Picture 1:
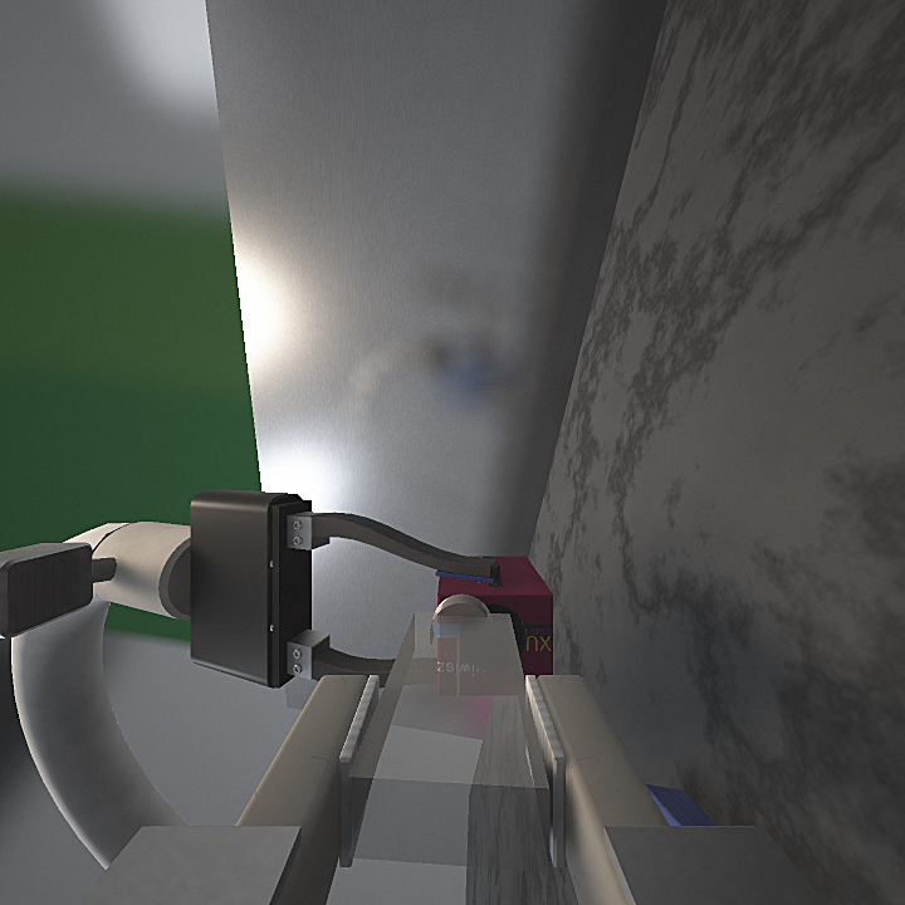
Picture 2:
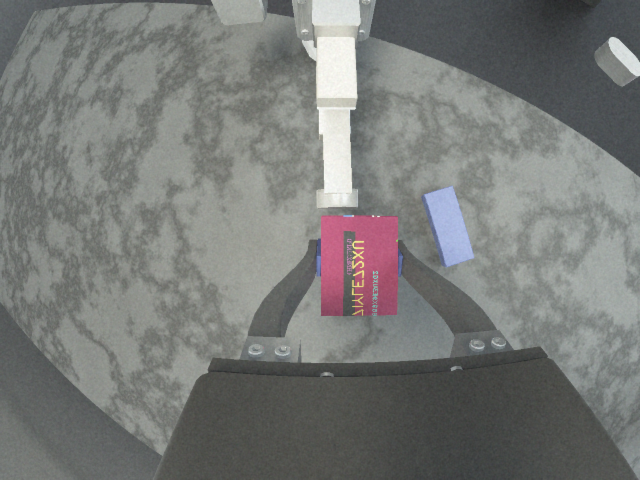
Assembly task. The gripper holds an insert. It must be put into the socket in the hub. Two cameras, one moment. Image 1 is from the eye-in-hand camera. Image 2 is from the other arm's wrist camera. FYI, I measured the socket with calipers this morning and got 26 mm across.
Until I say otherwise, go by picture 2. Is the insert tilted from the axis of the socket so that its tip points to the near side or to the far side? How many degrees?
4° to the far side

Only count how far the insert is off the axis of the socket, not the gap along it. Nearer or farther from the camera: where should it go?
farther

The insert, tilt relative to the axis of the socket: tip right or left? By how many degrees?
1° right

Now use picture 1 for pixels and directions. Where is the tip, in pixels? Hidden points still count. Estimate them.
(462, 623)

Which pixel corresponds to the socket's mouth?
(493, 637)

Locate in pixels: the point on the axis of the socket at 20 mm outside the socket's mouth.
(500, 668)

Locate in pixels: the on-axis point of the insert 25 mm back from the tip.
(459, 659)

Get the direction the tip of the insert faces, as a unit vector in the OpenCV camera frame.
[0.06, 0.03, 1.00]

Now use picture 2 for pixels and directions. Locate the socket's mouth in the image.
(350, 219)

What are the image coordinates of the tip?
(337, 208)

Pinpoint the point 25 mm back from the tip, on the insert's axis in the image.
(336, 163)

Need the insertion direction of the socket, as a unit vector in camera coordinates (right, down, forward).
[0.00, 1.00, -0.03]

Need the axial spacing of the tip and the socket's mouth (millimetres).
5.0

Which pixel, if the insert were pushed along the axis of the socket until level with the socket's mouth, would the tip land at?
(337, 217)

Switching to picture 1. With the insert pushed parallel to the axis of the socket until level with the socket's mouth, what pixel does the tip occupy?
(462, 617)

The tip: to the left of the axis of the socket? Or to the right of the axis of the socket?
Left

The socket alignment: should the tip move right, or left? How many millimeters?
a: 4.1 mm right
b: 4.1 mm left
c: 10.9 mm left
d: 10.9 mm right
d
